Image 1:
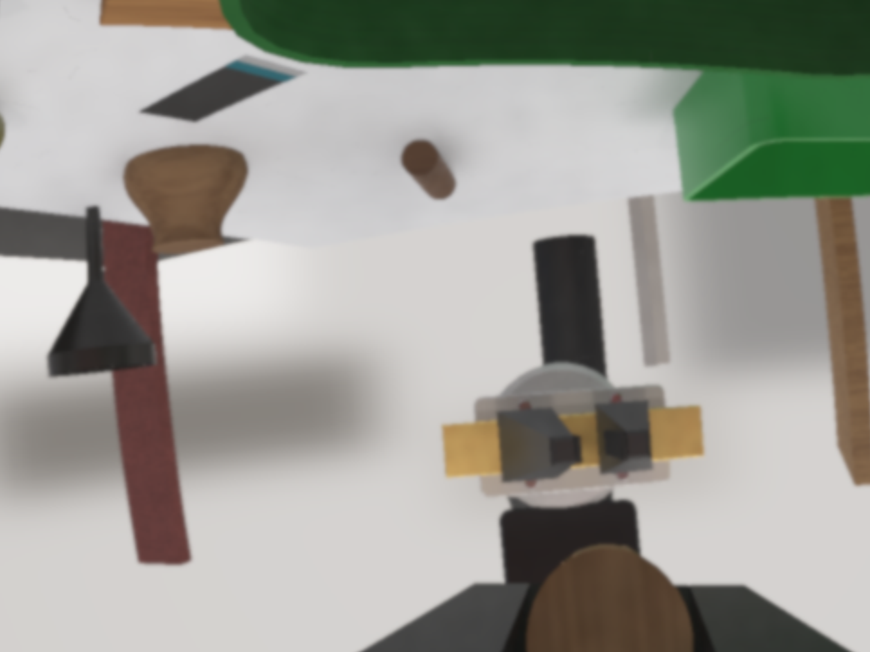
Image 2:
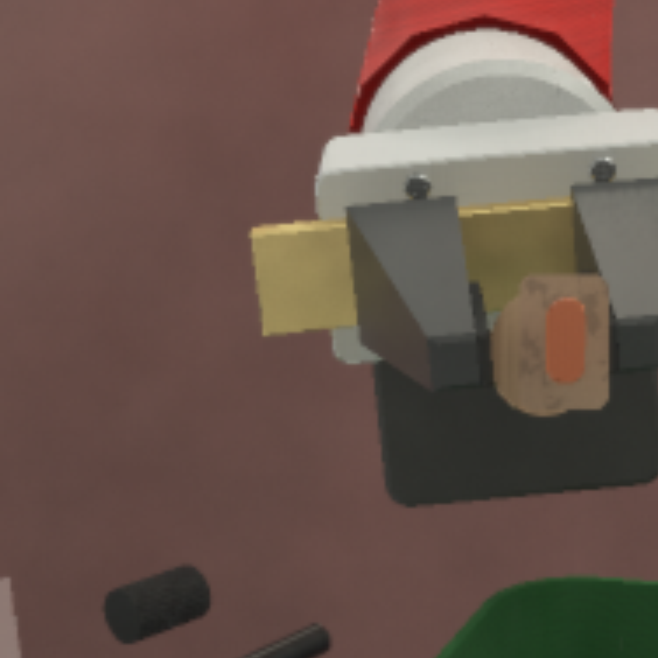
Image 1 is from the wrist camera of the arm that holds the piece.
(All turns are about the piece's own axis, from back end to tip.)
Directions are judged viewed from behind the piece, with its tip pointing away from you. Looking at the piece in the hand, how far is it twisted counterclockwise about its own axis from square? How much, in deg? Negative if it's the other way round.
6
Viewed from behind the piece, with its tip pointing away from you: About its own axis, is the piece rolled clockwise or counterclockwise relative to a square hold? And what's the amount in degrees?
6° counterclockwise
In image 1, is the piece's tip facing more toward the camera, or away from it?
away
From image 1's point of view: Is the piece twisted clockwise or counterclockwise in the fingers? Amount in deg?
6° counterclockwise
